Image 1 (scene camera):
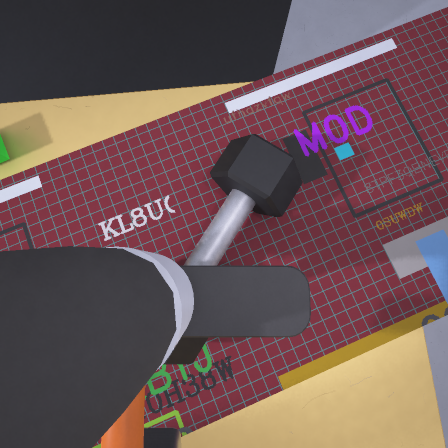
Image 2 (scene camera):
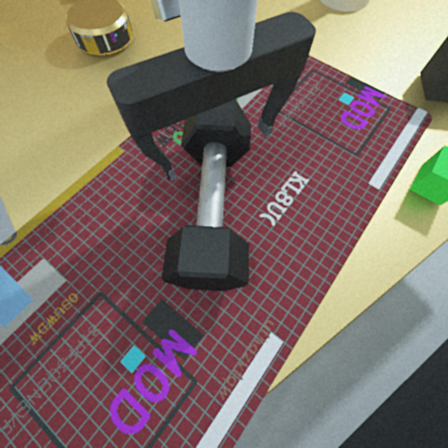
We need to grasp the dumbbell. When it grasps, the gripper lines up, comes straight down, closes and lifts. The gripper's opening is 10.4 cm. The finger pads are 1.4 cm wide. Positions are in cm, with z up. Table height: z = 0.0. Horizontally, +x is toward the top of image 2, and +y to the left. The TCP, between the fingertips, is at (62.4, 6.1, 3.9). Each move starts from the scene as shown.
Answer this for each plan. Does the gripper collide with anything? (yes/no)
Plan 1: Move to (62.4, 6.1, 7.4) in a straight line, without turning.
no
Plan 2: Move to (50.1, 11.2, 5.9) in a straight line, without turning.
yes
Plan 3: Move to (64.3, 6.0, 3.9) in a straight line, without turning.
no
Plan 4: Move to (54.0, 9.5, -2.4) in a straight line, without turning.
yes
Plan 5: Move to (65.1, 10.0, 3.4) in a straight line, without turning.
yes
